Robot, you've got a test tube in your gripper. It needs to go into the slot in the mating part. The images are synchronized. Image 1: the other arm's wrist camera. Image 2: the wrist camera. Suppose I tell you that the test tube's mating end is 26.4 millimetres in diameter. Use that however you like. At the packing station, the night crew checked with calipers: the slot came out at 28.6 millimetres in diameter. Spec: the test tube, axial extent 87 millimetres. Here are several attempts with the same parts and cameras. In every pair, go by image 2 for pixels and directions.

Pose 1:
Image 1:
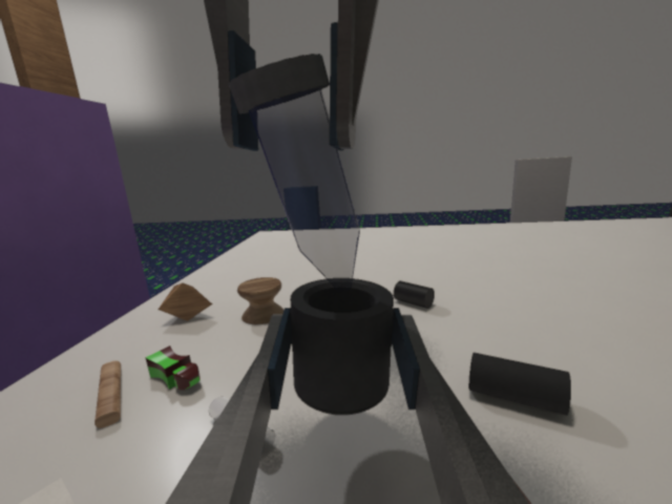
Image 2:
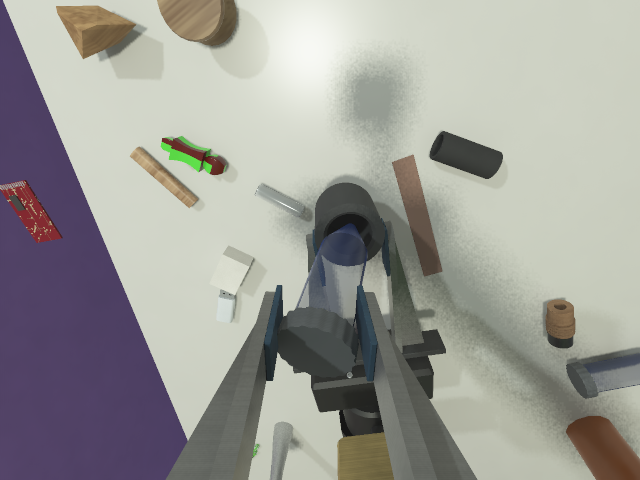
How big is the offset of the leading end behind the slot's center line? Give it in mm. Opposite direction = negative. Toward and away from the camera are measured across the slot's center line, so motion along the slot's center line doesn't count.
-6.0
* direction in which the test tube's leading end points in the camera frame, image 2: [0.24, -0.59, 0.77]

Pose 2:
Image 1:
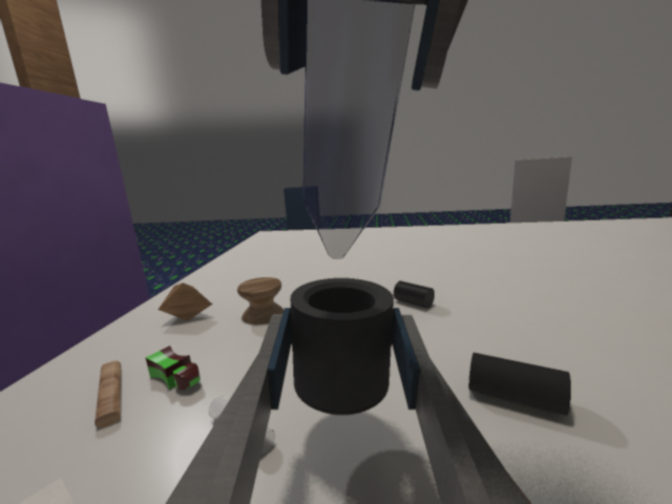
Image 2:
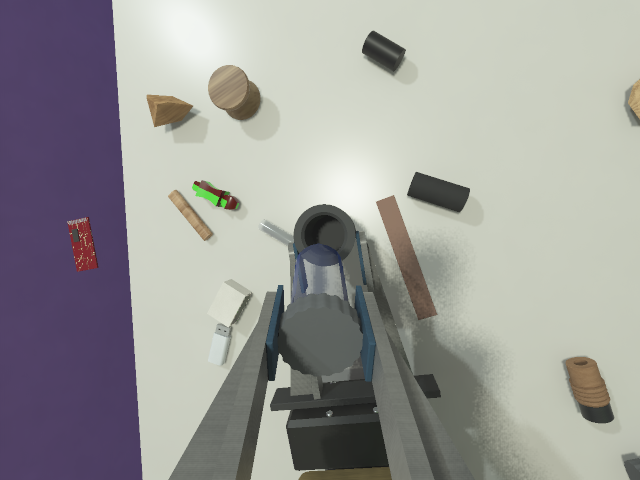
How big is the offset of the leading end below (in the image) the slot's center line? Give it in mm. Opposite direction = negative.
7.5
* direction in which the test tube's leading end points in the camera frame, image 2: [-0.01, -0.39, 0.92]

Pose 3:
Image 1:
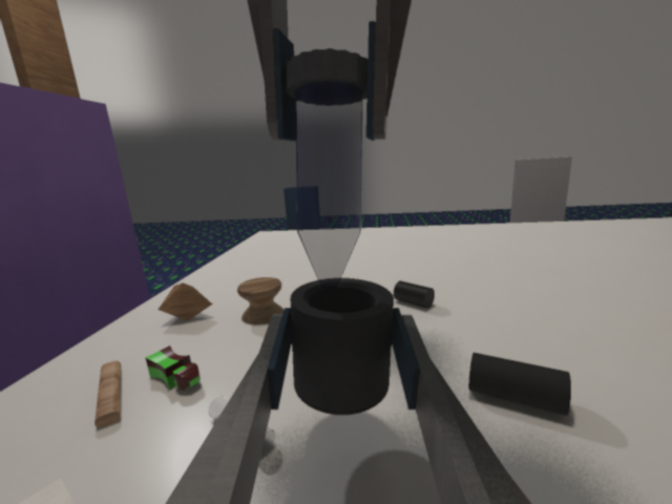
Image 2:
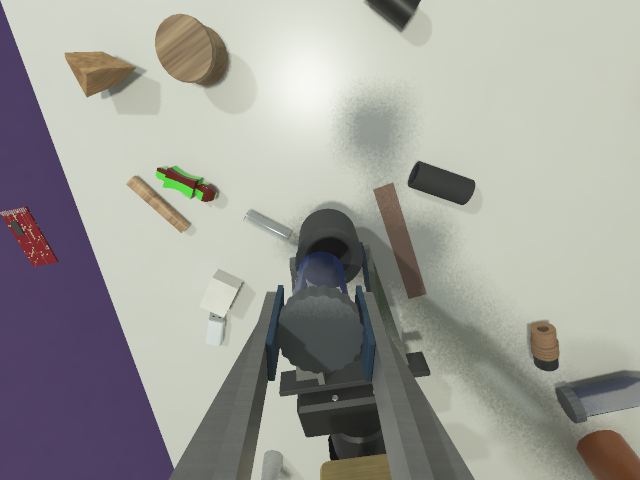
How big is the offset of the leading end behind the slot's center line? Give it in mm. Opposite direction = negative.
-1.2
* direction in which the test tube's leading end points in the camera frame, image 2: [0.01, -0.26, 0.97]

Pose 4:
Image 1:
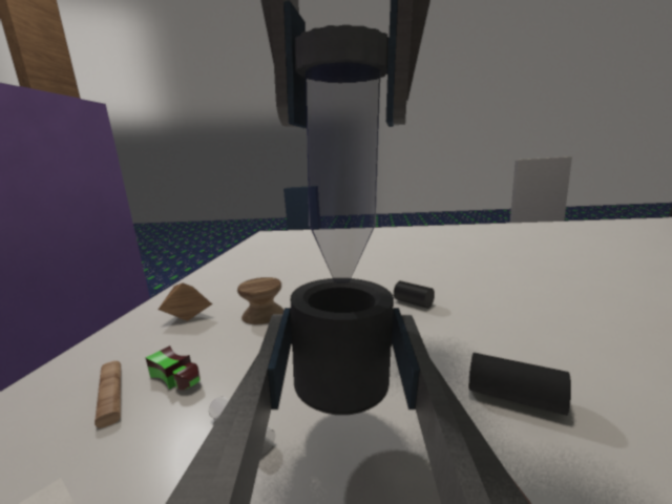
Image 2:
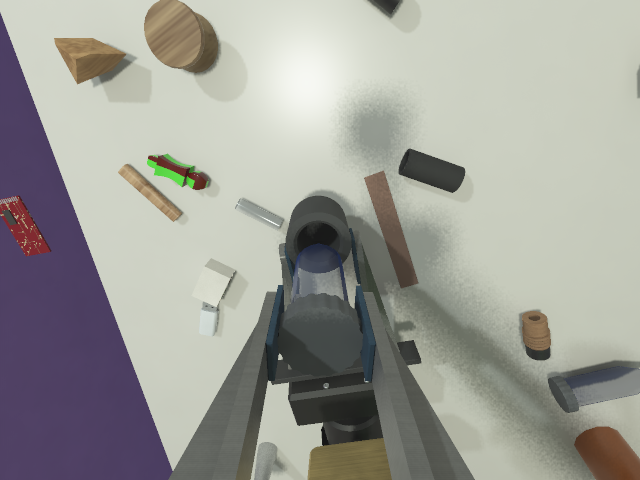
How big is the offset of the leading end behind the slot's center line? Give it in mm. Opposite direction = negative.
0.0
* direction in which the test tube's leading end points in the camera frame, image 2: [-0.01, -0.39, 0.92]

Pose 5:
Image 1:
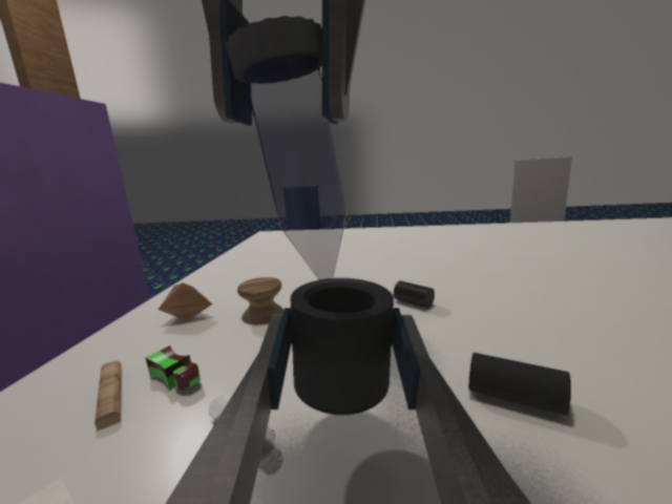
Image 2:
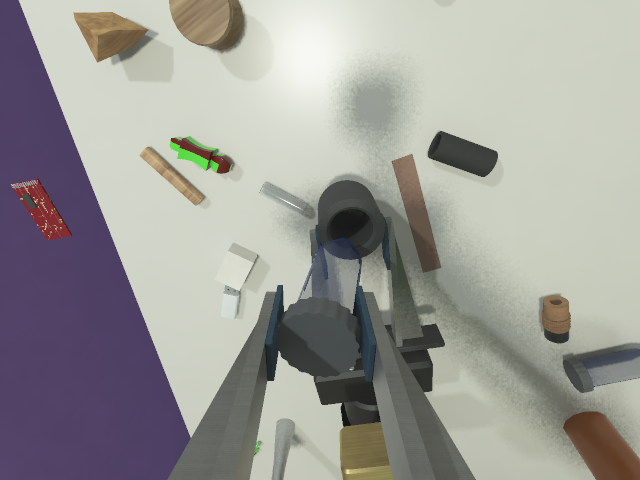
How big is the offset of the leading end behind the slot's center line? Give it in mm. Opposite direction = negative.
2.4
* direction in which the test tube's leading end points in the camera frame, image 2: [0.18, -0.45, 0.88]

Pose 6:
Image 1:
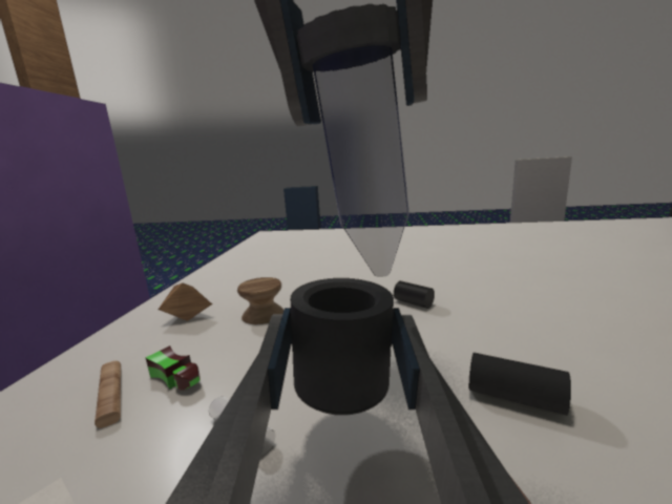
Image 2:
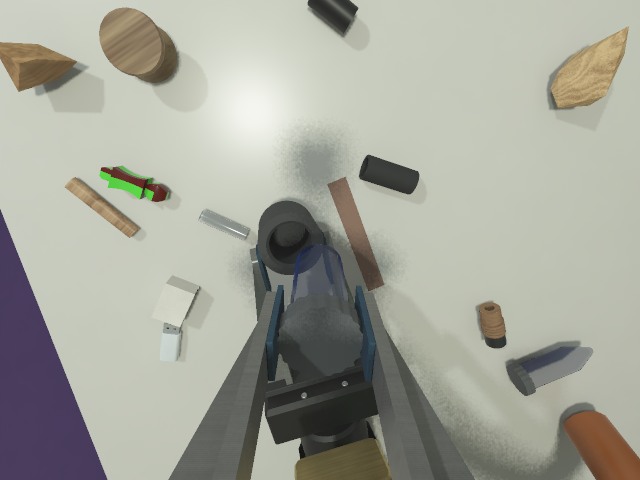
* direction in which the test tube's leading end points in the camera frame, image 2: [-0.01, -0.39, 0.92]
